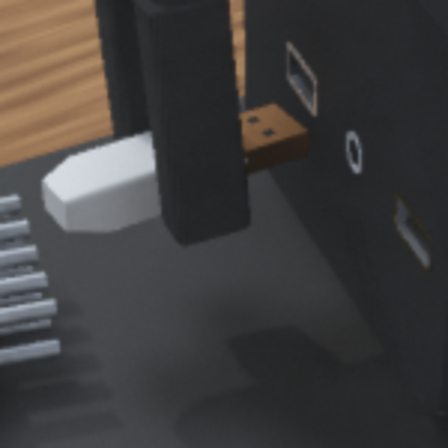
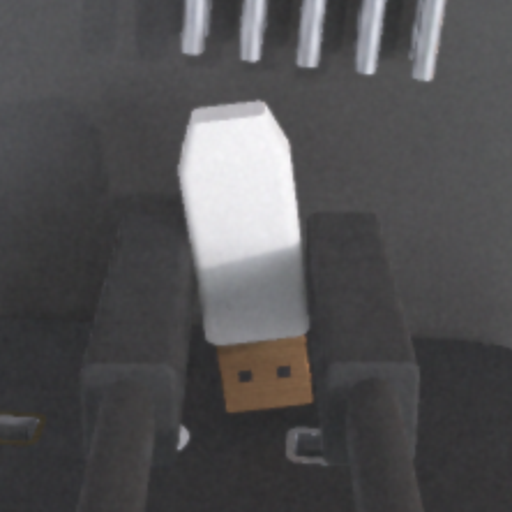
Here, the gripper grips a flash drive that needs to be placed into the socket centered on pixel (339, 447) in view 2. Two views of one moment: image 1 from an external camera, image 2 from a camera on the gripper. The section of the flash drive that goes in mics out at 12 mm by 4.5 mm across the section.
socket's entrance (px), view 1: x=301, y=78
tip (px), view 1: x=292, y=128
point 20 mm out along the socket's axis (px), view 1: x=188, y=102
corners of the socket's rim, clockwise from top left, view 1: x=288, y=47, x=314, y=83, x=314, y=110, x=288, y=74
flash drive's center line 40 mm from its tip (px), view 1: x=72, y=200
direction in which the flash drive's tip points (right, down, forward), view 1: [0.91, -0.34, 0.25]
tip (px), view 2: x=269, y=399
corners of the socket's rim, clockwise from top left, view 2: x=295, y=432, x=384, y=438, x=385, y=461, x=294, y=456
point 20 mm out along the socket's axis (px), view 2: x=347, y=323
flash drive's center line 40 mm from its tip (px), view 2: x=231, y=134
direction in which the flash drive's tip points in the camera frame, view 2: [0.12, 0.93, 0.35]
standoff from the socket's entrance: 5 mm
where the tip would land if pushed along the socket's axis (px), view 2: x=268, y=430
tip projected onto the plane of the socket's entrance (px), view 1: x=322, y=122
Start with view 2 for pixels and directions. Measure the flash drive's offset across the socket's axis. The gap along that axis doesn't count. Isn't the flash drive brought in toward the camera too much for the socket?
No
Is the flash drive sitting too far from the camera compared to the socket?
Yes
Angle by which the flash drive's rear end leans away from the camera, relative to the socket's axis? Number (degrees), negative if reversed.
1
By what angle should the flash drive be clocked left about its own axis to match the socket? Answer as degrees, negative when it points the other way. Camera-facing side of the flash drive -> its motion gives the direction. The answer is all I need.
4
